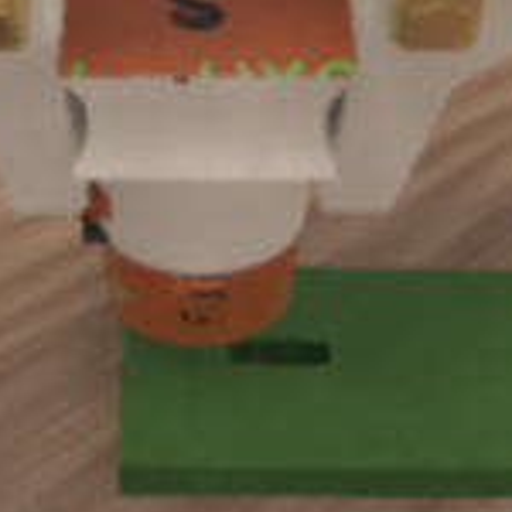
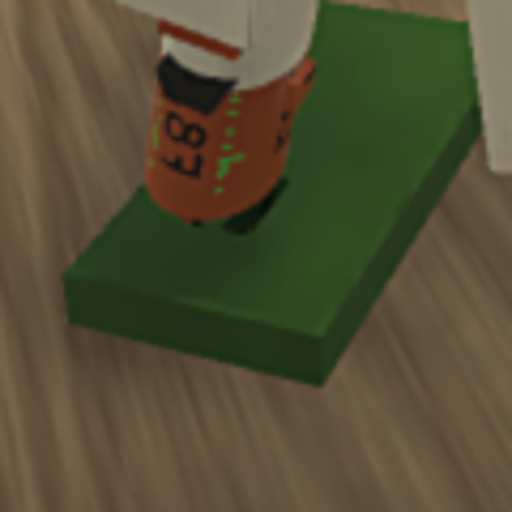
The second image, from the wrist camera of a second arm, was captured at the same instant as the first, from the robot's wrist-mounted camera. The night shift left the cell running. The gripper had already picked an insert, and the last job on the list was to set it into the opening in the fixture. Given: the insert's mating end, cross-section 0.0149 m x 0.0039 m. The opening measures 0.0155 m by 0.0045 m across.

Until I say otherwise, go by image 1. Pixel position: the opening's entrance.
(280, 352)
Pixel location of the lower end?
(197, 309)
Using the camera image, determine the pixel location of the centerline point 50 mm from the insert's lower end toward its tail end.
(203, 85)
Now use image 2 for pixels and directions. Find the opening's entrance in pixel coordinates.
(256, 203)
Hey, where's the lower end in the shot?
(210, 196)
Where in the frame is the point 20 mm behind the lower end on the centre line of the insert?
(231, 74)
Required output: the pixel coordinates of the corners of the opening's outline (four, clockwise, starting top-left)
(264, 172), (293, 178), (249, 236), (218, 230)
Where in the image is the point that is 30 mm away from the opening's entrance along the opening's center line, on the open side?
(248, 11)
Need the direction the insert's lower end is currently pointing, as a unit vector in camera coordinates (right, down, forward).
[-0.10, 0.75, 0.65]
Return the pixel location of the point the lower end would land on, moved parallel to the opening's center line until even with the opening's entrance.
(213, 252)
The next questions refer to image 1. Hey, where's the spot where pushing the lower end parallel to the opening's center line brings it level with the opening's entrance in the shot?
(195, 347)
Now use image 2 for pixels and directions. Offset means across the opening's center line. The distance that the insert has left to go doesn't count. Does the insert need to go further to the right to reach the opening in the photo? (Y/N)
Y
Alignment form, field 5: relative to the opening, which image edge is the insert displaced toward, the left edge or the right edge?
Left edge
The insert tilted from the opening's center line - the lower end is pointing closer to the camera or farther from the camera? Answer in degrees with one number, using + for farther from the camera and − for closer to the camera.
7
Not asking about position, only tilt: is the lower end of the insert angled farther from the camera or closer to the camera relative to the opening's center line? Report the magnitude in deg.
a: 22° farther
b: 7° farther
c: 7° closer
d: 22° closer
b
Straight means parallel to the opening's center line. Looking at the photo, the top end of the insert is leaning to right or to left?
right
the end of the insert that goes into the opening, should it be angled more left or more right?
right
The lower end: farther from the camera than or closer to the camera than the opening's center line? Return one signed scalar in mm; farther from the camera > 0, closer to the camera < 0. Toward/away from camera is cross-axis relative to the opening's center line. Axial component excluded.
-11.2
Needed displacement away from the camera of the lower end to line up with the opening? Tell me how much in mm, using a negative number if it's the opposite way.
11.2
